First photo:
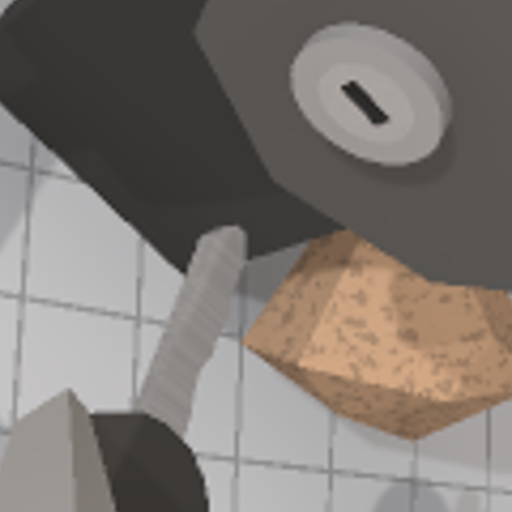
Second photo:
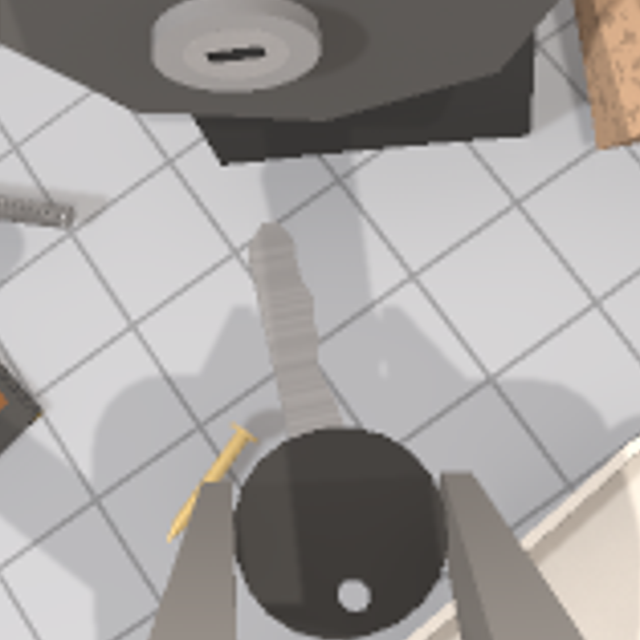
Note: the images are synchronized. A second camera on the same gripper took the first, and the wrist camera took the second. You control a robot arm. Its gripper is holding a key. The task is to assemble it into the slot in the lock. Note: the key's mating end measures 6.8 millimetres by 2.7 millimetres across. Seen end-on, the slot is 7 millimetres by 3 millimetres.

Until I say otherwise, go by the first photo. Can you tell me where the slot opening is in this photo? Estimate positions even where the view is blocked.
[365, 103]

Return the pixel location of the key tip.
[233, 230]

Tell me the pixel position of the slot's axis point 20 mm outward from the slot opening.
[298, 217]

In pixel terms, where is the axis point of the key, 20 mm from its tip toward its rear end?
[180, 368]

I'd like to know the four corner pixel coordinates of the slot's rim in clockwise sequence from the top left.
[339, 87], [355, 79], [391, 120], [375, 126]

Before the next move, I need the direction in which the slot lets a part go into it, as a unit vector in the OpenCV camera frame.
[0.52, -0.77, 0.37]

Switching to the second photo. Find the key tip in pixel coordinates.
[269, 226]

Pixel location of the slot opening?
[236, 54]

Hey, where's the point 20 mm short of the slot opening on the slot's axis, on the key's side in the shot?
[241, 206]

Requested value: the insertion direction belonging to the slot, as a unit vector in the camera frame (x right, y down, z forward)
[-0.04, -0.98, 0.20]

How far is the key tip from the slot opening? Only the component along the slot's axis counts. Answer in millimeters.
17.2 mm

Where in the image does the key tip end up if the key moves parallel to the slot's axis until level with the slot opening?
[263, 106]

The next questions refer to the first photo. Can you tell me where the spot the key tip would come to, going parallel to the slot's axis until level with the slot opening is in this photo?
[290, 139]

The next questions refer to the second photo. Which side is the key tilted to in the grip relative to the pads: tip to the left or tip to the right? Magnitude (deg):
10 degrees left

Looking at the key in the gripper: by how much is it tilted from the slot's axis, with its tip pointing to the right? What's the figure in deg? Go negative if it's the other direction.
-10

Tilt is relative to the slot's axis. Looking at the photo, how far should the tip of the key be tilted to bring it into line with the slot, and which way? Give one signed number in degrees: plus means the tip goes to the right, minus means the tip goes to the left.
10°

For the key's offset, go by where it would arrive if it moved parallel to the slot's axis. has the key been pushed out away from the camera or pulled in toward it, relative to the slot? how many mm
pushed out away from the camera, 15.1 mm

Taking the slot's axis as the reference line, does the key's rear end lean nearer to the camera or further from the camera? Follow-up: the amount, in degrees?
3 degrees nearer

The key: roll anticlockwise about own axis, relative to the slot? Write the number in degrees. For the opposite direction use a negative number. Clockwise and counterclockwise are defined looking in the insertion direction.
-12

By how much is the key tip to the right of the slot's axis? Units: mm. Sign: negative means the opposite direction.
3.2
